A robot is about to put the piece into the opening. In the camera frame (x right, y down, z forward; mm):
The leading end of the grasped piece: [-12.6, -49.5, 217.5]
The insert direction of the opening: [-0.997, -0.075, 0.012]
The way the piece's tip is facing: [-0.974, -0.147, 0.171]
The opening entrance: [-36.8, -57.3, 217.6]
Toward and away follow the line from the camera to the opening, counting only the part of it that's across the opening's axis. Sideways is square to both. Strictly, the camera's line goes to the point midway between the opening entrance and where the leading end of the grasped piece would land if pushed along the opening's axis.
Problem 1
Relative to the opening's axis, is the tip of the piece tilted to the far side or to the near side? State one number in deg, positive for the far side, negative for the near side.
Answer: 10
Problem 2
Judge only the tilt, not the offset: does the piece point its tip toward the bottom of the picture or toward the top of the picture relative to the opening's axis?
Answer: up
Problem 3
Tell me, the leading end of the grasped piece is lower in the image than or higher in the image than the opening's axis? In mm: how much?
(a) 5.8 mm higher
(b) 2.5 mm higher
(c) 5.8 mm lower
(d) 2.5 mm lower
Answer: c
